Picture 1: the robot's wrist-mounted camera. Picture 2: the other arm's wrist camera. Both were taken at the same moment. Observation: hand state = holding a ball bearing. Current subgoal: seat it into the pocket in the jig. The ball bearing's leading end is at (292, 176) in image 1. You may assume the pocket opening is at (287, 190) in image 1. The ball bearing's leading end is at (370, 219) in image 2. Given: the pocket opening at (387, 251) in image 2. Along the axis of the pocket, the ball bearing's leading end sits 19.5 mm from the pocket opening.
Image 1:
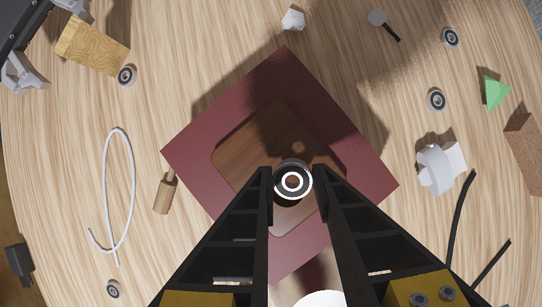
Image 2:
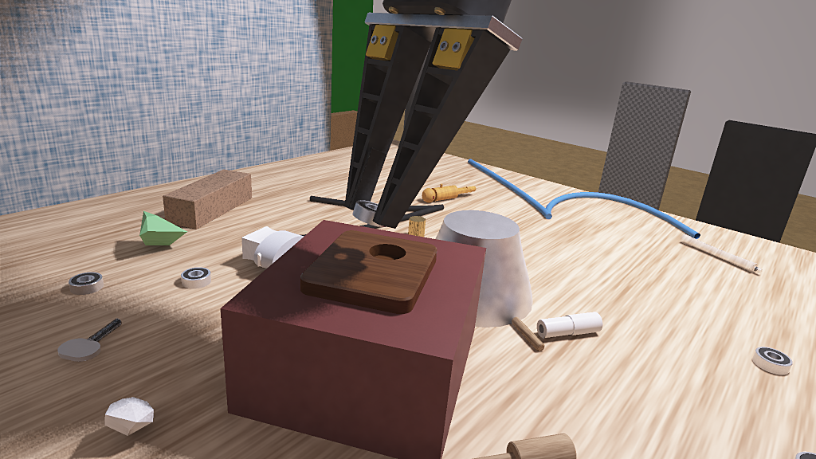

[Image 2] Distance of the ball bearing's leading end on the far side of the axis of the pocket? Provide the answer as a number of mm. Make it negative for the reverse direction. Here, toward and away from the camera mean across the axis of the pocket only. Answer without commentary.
-3.5
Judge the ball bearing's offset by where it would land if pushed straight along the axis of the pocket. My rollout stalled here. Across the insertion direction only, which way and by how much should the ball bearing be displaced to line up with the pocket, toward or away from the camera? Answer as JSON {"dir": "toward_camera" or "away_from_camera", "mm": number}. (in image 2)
{"dir": "away_from_camera", "mm": 3.5}
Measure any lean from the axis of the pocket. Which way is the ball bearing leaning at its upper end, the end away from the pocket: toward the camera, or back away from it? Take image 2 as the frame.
Back away from it
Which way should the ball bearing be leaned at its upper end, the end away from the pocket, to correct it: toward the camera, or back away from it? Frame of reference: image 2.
Toward the camera
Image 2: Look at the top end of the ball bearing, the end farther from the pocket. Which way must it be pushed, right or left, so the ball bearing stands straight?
Left
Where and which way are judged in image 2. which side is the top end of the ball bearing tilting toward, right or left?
right
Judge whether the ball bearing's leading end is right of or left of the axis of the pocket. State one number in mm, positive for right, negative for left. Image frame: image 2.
-9.9
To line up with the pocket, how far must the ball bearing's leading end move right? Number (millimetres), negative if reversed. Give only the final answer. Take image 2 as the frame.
9.9
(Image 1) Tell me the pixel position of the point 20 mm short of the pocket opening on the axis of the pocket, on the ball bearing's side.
(287, 196)
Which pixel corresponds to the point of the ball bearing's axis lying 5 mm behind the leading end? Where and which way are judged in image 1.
(292, 180)
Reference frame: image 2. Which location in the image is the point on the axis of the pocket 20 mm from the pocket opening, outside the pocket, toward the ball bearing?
(389, 217)
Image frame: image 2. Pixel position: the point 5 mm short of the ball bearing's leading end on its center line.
(373, 210)
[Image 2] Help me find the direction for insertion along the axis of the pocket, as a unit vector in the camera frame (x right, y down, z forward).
[-0.07, 0.92, 0.38]
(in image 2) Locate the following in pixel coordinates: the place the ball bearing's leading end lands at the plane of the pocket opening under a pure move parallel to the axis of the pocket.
(368, 253)
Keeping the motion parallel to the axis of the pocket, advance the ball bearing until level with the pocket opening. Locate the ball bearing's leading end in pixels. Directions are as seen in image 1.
(291, 173)
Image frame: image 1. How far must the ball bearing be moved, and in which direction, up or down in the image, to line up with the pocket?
10.1 mm down
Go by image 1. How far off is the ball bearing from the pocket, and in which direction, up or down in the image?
10.1 mm up
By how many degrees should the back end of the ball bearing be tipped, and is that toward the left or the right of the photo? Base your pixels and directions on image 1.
3°, toward the right.
